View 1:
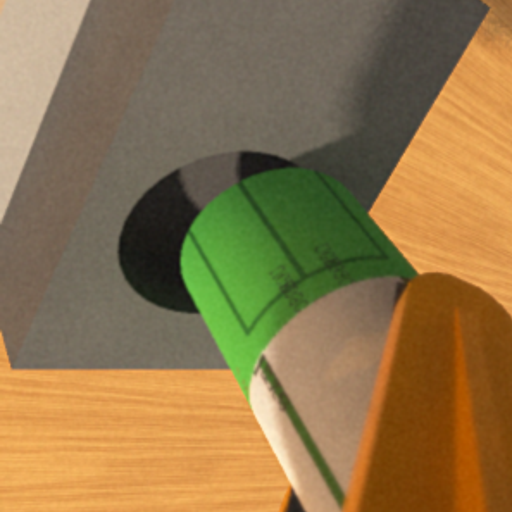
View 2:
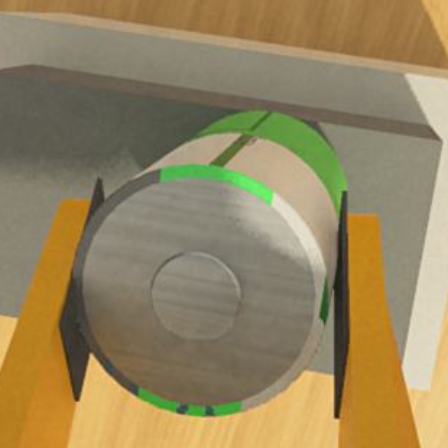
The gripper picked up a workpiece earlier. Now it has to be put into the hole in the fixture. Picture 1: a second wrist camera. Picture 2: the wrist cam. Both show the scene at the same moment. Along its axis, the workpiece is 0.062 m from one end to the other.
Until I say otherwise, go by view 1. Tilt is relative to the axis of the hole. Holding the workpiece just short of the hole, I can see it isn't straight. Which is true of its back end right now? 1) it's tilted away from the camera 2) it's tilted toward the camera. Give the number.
2

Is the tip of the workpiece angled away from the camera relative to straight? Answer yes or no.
yes

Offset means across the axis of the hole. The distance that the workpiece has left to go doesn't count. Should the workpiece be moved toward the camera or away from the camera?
toward the camera

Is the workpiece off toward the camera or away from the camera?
away from the camera

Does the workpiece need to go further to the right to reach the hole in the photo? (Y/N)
N

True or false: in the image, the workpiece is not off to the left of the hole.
True

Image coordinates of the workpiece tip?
(276, 245)

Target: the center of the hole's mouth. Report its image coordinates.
(230, 237)

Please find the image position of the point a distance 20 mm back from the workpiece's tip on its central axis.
(322, 313)

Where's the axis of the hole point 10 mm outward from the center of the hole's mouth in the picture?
(251, 273)

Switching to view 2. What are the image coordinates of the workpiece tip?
(260, 197)

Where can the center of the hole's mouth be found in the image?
(255, 240)

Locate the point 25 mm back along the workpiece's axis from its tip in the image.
(240, 228)

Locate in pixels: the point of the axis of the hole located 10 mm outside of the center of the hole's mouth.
(250, 253)

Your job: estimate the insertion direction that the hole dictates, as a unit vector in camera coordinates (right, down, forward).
[0.12, -0.15, 0.98]

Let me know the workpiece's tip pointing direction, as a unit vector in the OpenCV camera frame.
[0.16, -0.16, 0.97]

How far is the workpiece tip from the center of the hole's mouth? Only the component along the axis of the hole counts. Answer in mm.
0.8 mm

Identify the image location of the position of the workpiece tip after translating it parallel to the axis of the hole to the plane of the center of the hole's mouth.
(260, 196)

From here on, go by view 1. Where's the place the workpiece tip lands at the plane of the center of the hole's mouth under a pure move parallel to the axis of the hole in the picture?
(274, 243)

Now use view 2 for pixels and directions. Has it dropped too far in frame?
No
